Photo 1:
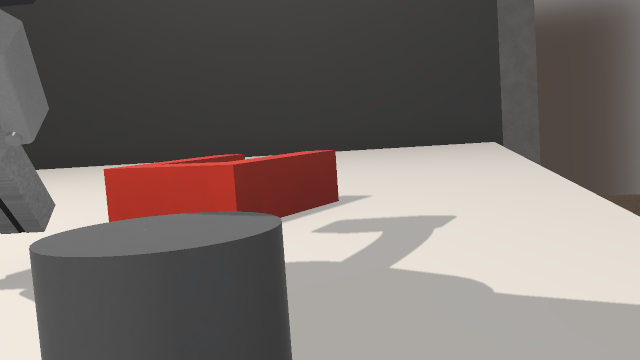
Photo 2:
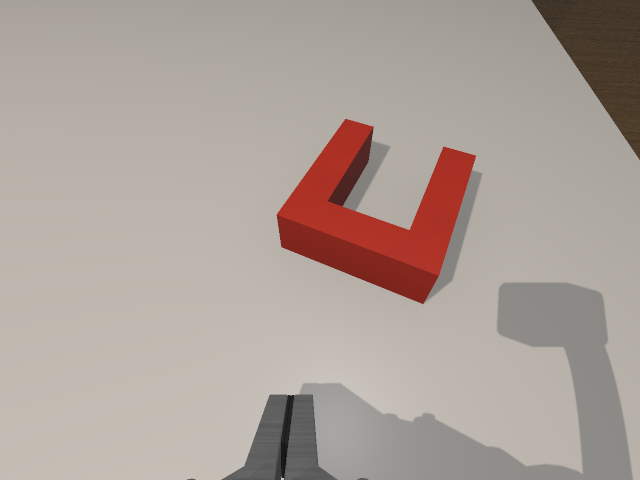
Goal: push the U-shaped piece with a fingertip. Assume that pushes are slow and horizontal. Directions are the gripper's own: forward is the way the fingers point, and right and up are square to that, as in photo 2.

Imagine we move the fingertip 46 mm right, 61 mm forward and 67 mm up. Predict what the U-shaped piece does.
It slides, and turns counterclockwise by about 15° (seen from above).

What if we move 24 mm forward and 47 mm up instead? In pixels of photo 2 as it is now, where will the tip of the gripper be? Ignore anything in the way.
[294, 275]
